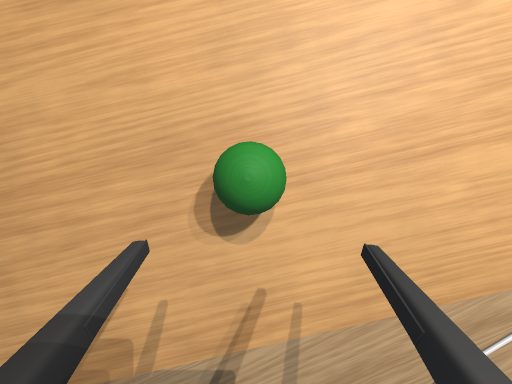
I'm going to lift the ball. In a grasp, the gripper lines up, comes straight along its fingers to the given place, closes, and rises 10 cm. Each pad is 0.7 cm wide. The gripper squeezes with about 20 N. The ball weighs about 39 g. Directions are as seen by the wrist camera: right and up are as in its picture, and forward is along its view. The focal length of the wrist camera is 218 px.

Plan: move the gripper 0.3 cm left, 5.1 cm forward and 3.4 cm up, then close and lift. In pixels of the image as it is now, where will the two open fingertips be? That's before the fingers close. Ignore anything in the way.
(180, 176) and (321, 179)

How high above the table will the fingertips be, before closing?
2.7 cm

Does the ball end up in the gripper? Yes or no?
Yes

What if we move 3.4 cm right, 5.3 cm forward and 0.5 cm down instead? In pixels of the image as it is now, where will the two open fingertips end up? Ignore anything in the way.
(235, 234) and (373, 236)

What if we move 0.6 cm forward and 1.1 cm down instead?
(155, 266) and (355, 269)
